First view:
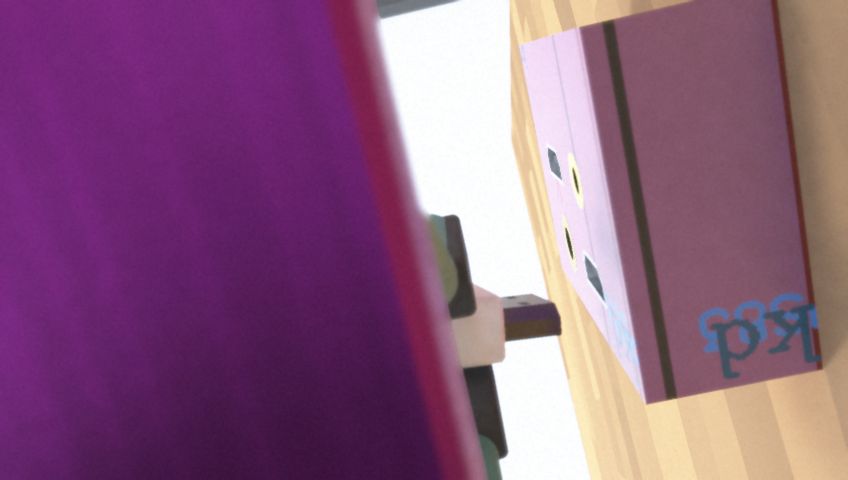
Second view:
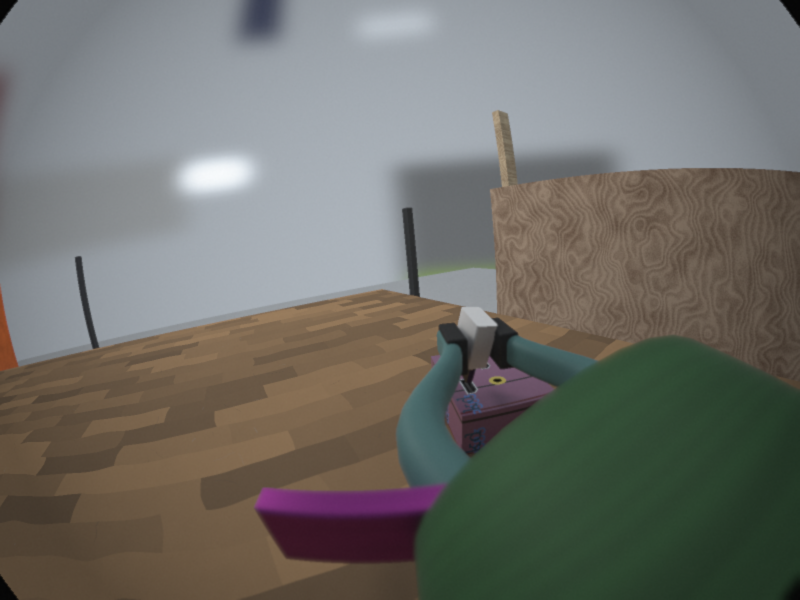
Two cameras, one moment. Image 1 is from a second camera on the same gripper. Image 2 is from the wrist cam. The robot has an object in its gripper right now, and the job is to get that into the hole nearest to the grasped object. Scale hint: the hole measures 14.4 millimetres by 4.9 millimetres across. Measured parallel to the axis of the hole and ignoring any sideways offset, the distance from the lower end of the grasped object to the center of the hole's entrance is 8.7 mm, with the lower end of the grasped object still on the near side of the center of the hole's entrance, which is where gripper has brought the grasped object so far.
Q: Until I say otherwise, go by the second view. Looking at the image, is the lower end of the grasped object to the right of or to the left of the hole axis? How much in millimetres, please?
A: left, 1.8 mm

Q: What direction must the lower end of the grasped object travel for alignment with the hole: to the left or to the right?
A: right

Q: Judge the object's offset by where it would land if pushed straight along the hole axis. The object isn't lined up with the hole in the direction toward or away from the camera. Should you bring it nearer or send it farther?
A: Farther

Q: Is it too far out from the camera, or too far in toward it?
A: Too far in toward the camera, 4.1 mm.

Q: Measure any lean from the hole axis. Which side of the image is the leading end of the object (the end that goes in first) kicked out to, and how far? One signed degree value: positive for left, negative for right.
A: 13°

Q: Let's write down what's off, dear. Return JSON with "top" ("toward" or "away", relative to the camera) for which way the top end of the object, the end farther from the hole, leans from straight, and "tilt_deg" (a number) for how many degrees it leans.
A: {"top": "toward", "tilt_deg": 9}

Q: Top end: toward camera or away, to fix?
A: away

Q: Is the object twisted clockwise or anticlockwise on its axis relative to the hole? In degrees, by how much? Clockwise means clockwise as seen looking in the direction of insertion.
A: anticlockwise, 7 deg

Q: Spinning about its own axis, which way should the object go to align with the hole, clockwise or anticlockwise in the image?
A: It should go clockwise.
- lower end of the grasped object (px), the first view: (545,311)
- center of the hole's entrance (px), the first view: (593,276)
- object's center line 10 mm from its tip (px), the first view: (481,319)
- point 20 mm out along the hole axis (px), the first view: (467,302)
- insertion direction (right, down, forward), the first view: [0.98, -0.21, -0.06]
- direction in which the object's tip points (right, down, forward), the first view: [0.98, -0.09, 0.19]
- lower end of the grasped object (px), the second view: (464,373)
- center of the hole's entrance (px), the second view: (468,385)
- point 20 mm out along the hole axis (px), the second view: (468,348)
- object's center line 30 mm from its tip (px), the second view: (478,316)
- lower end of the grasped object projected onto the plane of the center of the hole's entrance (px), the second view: (464,389)
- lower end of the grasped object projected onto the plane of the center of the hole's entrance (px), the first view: (601,300)

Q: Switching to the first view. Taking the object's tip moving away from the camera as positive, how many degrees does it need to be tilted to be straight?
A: -15°

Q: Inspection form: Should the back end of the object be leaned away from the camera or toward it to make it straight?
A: The back end should be leaned 15° away from the camera.
